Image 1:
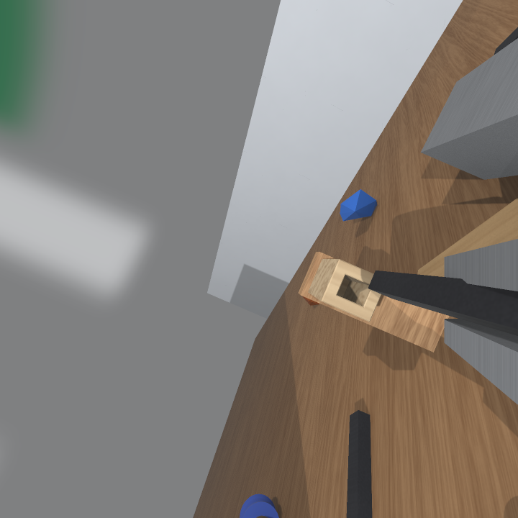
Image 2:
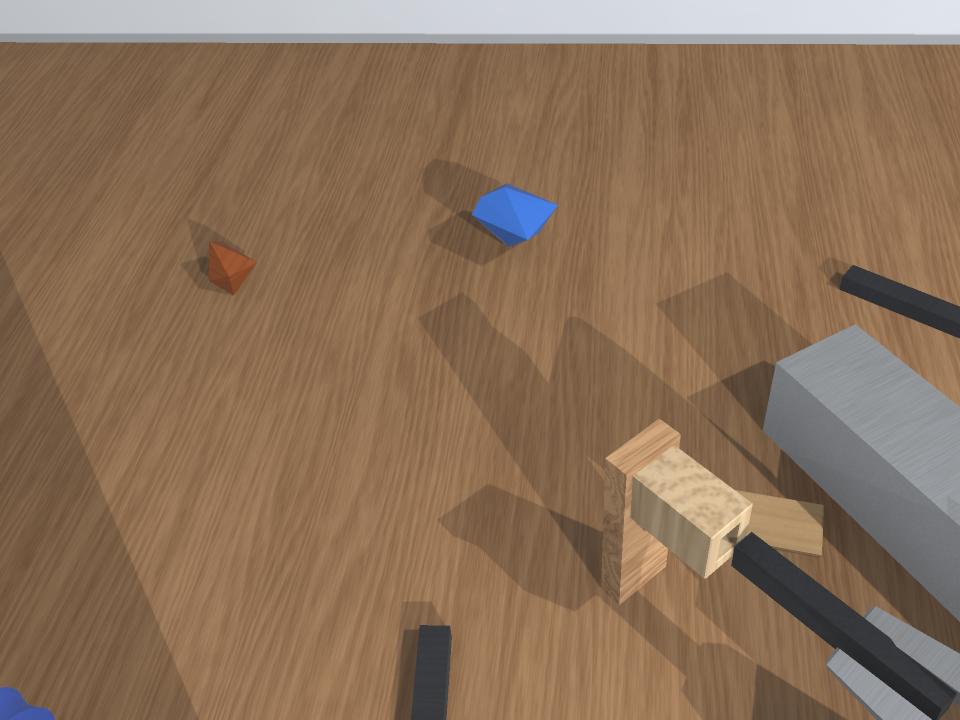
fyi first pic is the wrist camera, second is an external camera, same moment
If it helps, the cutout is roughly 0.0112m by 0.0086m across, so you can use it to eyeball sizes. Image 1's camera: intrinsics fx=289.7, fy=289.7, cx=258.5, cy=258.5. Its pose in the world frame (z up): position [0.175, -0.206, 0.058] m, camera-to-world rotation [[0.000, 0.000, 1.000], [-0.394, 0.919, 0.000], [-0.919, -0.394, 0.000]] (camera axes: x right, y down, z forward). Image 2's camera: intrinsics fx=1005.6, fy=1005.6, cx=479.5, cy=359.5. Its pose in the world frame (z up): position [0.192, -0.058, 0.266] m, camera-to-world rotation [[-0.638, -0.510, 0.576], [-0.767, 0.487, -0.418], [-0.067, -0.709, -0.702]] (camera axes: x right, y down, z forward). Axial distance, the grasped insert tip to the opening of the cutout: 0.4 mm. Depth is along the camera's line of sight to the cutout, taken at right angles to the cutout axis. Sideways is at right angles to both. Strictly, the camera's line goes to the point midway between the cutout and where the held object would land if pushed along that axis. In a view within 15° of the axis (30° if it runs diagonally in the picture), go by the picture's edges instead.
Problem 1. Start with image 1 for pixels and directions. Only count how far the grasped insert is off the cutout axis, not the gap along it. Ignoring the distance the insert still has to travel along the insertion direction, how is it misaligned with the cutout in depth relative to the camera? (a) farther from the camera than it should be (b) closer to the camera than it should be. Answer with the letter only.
a

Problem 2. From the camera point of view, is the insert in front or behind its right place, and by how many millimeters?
Behind, 10.1 mm

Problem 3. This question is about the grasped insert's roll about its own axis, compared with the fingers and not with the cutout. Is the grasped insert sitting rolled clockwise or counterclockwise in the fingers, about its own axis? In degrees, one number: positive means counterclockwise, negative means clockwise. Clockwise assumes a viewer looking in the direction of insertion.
-23

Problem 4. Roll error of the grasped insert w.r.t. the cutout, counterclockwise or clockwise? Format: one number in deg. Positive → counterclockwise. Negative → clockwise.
0

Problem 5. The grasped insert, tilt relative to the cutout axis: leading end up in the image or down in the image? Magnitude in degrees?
0°
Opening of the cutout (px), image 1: [354, 290]
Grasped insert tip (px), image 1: [383, 284]
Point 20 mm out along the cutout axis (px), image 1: [375, 297]
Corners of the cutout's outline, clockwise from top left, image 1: [345, 274], [372, 286], [363, 306], [336, 295]
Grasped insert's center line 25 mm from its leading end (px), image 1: [420, 292]
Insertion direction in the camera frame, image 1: [0.00, 0.00, 1.00]
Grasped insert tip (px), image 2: [741, 548]
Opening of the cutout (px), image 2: [729, 542]
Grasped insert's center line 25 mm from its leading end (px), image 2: [810, 603]
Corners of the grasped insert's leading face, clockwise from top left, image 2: [734, 546], [751, 531], [747, 551], [731, 565]
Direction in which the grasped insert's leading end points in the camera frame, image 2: [-0.64, -0.51, 0.58]
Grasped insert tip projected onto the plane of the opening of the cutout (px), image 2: [740, 548]
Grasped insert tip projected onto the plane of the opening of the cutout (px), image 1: [383, 284]
